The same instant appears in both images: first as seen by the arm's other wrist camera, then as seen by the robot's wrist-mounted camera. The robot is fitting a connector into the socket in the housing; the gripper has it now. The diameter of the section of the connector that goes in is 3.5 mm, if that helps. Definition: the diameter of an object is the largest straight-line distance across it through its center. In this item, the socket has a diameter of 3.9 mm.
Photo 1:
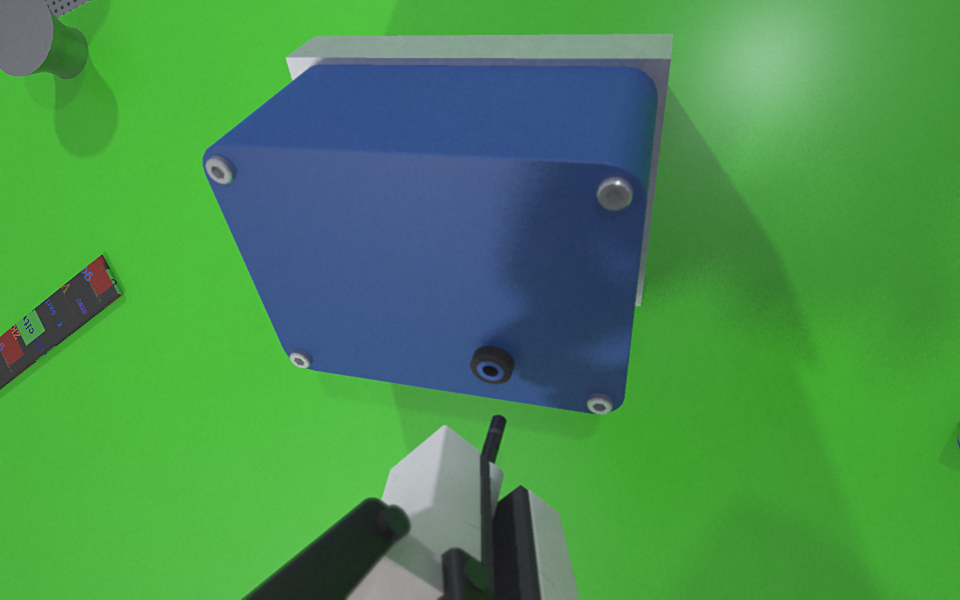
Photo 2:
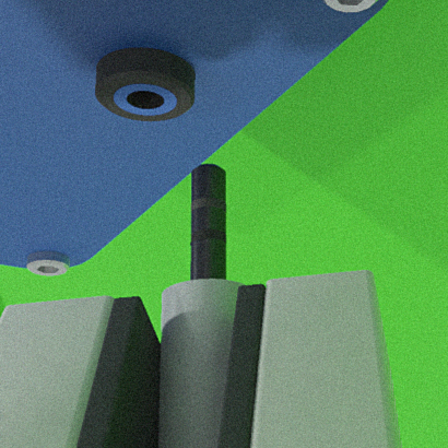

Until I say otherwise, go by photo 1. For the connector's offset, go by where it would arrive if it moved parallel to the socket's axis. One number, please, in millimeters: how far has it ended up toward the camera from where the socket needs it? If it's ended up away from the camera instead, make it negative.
-4 mm
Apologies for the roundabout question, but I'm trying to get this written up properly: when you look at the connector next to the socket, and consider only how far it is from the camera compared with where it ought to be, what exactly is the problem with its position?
It's too far from the camera
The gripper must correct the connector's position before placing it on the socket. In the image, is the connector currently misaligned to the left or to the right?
To the right
